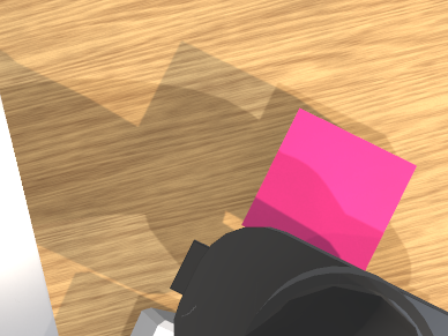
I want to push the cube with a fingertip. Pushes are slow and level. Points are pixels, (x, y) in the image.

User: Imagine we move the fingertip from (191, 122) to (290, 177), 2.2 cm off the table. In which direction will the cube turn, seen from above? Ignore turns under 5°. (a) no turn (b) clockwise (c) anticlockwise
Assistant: a
